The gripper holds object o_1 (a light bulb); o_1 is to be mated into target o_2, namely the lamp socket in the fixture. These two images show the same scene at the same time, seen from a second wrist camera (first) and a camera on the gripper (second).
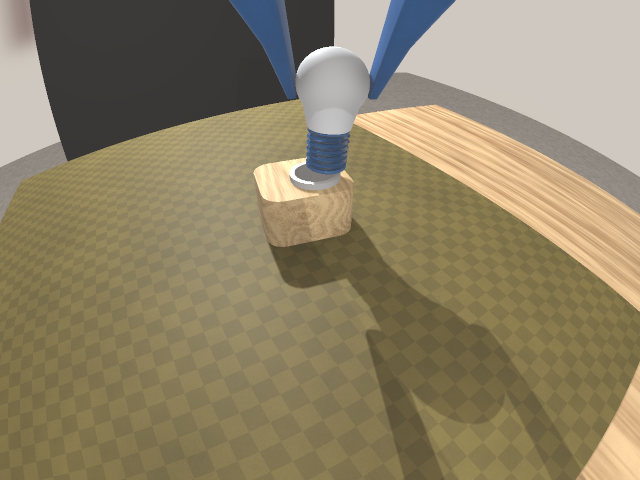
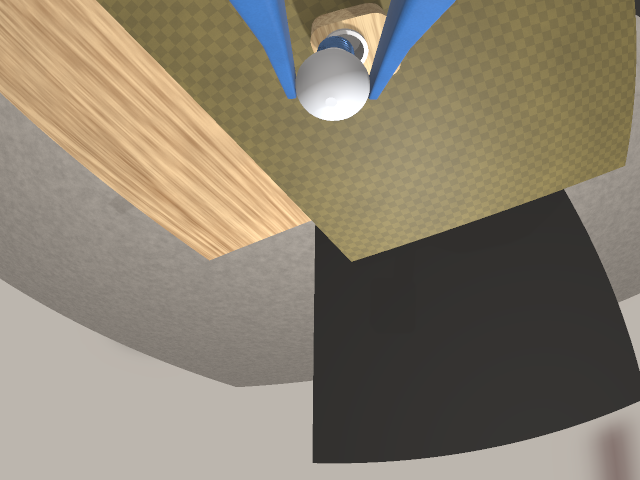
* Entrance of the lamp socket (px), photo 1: (315, 171)
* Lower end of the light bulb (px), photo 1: (325, 165)
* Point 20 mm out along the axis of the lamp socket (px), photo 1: (314, 142)
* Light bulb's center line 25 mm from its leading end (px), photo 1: (329, 128)
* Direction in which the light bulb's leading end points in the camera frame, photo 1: [-0.06, 0.78, 0.63]
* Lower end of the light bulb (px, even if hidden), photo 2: (335, 52)
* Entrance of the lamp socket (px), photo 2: (345, 51)
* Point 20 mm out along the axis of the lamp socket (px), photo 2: (347, 61)
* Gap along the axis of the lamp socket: 4.9 mm
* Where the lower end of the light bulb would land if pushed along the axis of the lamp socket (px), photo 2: (335, 49)
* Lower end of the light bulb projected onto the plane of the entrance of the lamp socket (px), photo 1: (325, 172)
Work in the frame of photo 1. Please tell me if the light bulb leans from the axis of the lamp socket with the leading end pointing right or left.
Left
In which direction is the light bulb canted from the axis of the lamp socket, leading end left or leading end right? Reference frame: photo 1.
Left
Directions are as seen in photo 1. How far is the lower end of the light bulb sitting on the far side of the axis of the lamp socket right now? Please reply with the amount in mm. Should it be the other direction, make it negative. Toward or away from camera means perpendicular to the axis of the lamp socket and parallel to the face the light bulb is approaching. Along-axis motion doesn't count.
-1.0
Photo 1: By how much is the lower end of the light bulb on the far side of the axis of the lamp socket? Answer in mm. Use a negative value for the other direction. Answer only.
-1.0
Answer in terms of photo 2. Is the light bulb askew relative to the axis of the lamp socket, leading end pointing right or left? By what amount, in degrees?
4° right
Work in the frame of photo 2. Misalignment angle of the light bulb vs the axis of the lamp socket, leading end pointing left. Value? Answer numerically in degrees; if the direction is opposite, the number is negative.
-4
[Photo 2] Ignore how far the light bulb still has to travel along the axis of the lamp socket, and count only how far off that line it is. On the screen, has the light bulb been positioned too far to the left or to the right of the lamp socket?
It has been positioned too far to the left.
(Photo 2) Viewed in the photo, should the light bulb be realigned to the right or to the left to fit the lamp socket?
Right
